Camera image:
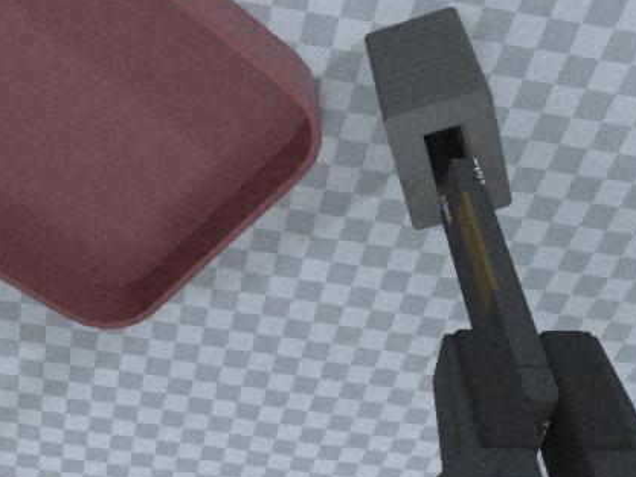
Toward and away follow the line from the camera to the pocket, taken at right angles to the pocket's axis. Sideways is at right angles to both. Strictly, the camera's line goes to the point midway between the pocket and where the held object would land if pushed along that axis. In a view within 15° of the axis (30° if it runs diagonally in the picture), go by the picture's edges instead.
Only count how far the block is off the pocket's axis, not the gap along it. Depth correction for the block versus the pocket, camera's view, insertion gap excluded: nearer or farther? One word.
nearer

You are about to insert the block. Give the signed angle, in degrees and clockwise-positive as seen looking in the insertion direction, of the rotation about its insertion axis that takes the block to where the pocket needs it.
-21°

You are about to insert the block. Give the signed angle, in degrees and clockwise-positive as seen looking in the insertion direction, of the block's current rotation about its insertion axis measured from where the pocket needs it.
+21°
